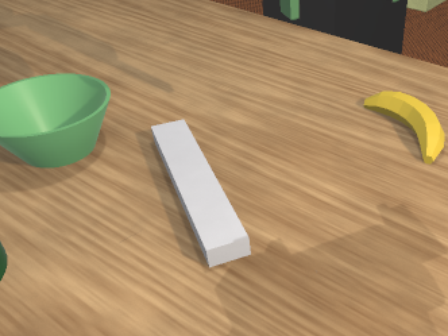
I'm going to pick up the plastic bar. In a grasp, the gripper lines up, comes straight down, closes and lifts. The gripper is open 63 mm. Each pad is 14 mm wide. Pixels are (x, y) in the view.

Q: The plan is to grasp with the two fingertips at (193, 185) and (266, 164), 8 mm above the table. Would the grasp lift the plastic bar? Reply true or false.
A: false
